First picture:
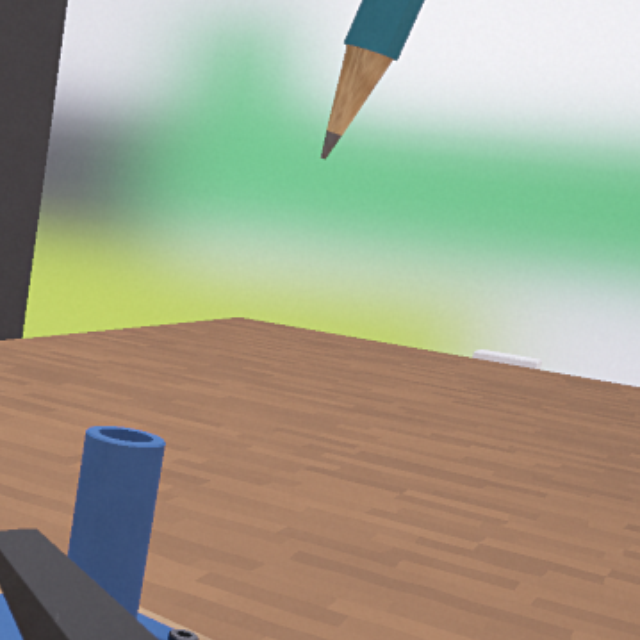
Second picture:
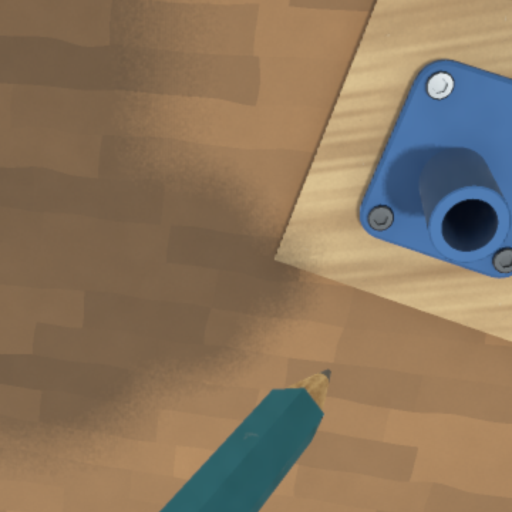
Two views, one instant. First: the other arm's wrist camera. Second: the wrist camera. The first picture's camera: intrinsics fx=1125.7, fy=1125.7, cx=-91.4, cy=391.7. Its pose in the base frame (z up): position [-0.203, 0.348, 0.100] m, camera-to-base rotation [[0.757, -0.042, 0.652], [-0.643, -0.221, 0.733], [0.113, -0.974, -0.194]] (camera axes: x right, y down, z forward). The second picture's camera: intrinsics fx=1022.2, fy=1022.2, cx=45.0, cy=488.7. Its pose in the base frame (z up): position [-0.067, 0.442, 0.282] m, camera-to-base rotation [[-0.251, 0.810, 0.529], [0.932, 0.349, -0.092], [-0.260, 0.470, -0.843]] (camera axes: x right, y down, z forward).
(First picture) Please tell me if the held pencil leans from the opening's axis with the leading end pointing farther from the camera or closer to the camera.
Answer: Farther
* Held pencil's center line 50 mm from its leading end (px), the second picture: (225, 494)
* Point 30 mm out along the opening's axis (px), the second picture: (484, 266)
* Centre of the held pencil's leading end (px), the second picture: (328, 372)
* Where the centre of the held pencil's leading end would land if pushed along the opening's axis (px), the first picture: (268, 455)
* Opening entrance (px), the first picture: (125, 435)
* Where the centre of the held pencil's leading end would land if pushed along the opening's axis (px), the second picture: (335, 273)
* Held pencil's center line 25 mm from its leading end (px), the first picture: (381, 27)
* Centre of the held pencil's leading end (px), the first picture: (322, 158)
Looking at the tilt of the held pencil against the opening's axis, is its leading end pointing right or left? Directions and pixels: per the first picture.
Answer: Left
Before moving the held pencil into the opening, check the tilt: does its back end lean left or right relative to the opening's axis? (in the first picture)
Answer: Right
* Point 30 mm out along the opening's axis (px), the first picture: (148, 288)
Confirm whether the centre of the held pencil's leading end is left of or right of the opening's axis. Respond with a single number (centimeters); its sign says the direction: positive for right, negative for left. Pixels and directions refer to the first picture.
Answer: 2.82
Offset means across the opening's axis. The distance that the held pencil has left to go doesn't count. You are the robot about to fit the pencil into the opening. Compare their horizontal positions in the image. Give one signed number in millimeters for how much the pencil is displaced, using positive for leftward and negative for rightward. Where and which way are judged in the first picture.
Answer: -28.2 mm
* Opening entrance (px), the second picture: (469, 225)
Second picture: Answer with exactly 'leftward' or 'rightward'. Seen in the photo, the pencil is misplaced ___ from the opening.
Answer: leftward
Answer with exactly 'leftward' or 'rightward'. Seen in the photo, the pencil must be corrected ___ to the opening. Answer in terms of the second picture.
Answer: rightward
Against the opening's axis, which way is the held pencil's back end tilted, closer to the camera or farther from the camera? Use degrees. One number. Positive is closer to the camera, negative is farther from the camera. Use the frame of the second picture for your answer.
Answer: 4
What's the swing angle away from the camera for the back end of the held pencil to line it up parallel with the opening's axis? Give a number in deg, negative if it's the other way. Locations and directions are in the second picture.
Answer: 4
